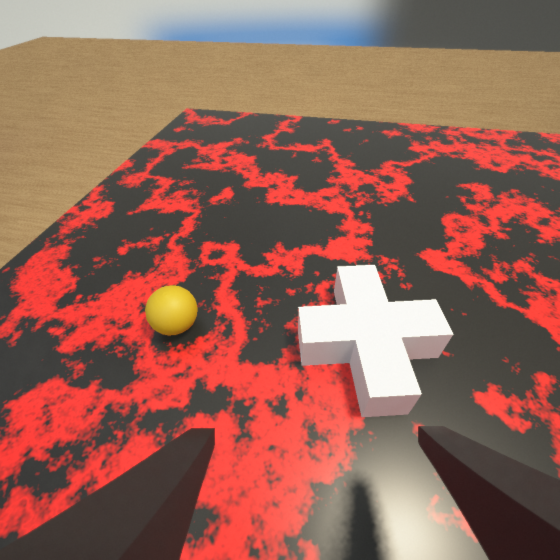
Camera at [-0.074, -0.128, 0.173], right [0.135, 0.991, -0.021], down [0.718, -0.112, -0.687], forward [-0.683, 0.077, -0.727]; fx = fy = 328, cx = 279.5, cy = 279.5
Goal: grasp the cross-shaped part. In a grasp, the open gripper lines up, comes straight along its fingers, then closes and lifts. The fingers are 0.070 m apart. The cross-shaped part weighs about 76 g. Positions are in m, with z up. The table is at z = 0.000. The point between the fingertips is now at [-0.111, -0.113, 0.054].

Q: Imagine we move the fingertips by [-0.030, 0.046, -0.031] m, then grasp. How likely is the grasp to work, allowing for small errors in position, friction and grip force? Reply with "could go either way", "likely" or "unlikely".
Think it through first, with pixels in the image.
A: Open fingertips: [320, 378] and [465, 377]
Their height above the table: 0.023 m
Way in: clear.
The fingers overlap it by 0.005 m from their tips.
Width at the pads: 0.024 m
Once gripped, the pads press on it about 5° from head-on.
Weight: about 76 g
Center of mass: [368, 332]
The pads can hold that.
Answer: likely

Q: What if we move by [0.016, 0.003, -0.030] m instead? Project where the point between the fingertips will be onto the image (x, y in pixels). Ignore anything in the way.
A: [328, 504]

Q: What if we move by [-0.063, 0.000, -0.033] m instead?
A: [288, 336]
